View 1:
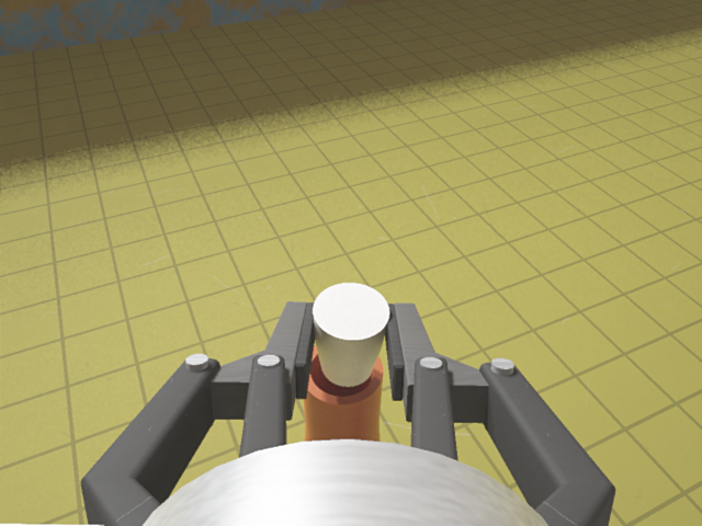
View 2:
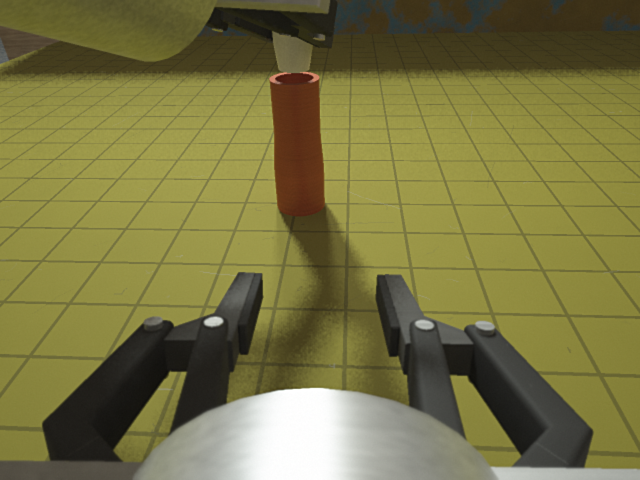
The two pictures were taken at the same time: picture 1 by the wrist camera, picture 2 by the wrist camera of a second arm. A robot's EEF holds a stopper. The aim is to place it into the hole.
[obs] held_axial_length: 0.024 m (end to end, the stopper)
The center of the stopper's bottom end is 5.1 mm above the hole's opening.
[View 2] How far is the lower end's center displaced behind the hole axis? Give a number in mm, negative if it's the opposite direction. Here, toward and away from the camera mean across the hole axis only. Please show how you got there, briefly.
View 2: lower end at (293, 68), hole at (294, 78)
View 1: lower end at (347, 364), hole at (342, 369)
Let g be the gap along the axis, d the offset away from view 2's camera, and s the offset to the right in view 2
s ≈ 0.0 mm
In view 2 it looks 4.3 mm out along the axis: 0.97 g + 0.25 d = 4.3
In view 1 it looks 1.3 mm out along the axis: 0.6 g + 0.68 d + 0.42 s = 1.3
Solving: g = 5.1 mm, d = -2.6 mm
=> -2.6
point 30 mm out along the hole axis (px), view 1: (342, 299)
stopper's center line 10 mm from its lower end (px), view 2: (293, 46)
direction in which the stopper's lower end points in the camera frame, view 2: [-0.01, 0.81, 0.59]
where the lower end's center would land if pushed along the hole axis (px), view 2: (294, 79)
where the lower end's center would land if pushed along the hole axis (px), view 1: (347, 375)

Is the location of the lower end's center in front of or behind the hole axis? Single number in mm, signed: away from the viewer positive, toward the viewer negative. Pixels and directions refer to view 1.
-2.2
